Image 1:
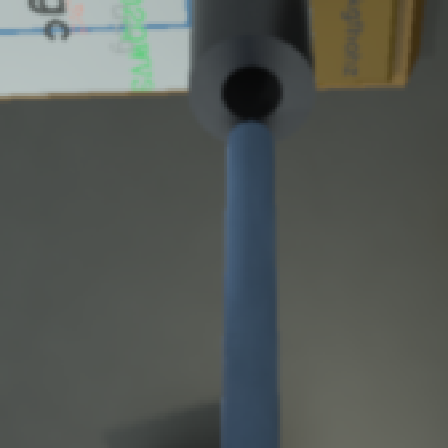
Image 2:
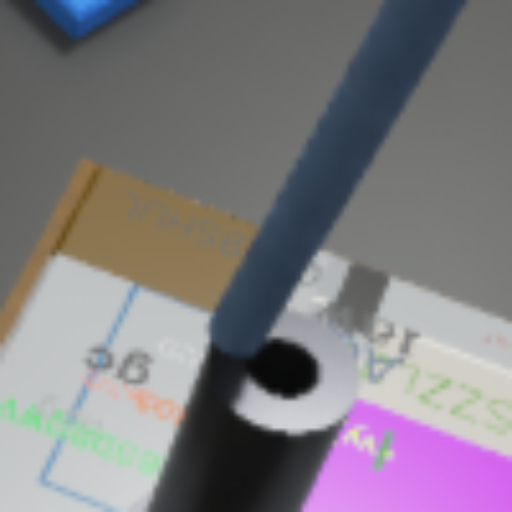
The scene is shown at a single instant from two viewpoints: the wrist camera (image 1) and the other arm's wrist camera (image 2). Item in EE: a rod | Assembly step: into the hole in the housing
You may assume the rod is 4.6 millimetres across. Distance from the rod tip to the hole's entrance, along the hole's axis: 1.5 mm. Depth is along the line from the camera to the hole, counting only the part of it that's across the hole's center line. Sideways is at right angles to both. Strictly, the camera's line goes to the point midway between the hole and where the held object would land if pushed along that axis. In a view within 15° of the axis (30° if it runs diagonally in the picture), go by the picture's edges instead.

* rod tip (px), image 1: (250, 143)
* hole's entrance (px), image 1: (251, 93)
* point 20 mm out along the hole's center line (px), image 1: (253, 238)
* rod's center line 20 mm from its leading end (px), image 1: (250, 271)
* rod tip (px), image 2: (235, 332)
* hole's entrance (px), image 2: (283, 368)
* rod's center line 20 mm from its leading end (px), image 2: (331, 165)
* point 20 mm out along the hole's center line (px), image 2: (357, 195)
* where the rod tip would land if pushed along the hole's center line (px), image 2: (231, 344)
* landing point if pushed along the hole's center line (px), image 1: (250, 133)
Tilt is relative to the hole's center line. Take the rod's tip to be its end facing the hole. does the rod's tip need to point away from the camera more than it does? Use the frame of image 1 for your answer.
no
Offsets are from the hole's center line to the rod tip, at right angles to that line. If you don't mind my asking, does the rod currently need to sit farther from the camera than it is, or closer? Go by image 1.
closer
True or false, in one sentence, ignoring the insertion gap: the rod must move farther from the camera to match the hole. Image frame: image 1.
False, it must not move farther from the camera.
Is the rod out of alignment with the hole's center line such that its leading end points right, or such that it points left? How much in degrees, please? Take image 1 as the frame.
0°
